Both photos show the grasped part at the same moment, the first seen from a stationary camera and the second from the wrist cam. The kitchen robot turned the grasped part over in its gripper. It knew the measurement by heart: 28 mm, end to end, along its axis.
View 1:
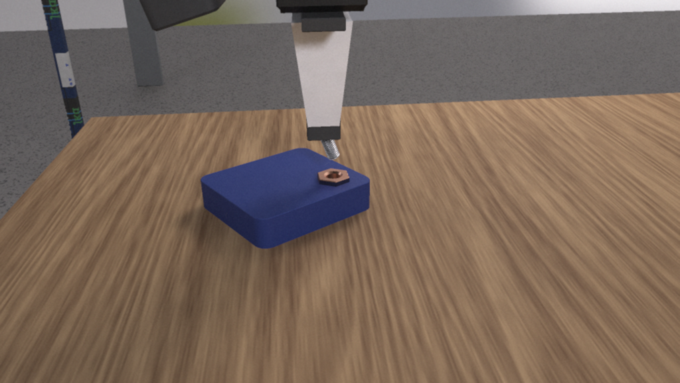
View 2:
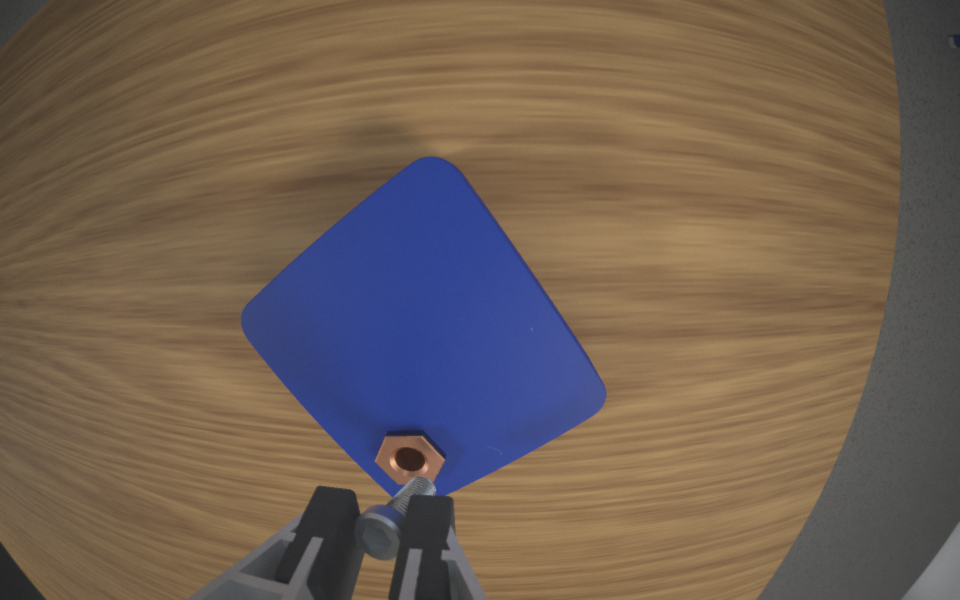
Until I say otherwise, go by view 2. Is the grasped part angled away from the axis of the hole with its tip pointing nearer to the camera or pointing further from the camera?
Further
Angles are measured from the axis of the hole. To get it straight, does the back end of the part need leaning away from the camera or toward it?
Away from the camera
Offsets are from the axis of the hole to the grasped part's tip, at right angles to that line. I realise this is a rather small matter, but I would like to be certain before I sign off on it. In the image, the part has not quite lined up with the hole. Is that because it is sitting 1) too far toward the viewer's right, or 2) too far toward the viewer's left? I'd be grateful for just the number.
1
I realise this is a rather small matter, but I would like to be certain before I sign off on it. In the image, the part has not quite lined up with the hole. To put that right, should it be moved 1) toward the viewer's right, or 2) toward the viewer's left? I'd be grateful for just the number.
2
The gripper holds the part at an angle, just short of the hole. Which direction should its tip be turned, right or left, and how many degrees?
Left, 16 degrees
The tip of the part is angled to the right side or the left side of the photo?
It is angled to the right side.
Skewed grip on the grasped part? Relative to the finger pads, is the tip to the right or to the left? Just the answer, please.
Right
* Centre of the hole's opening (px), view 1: (333, 174)
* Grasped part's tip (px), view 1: (333, 156)
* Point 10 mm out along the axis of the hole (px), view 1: (332, 159)
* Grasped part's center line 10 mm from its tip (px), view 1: (328, 143)
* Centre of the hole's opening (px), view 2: (409, 462)
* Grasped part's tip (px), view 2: (422, 488)
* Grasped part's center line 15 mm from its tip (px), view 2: (400, 512)
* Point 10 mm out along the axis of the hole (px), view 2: (403, 484)
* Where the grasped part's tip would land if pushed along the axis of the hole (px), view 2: (427, 465)
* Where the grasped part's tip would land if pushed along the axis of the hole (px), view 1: (334, 171)
